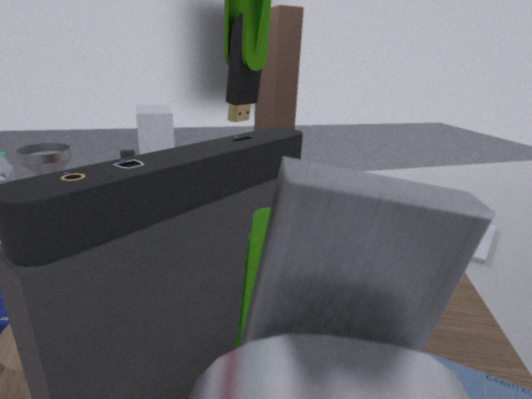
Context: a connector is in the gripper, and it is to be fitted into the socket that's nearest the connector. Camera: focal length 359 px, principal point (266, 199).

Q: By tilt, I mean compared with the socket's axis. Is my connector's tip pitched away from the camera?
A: Yes.
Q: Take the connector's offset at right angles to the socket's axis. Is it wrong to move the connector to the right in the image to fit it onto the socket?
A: No
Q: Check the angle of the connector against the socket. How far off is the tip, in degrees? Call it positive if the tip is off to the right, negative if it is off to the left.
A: -6°
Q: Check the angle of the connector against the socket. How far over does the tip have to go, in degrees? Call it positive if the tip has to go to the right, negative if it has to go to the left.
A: +6°
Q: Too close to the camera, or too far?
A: Too close.
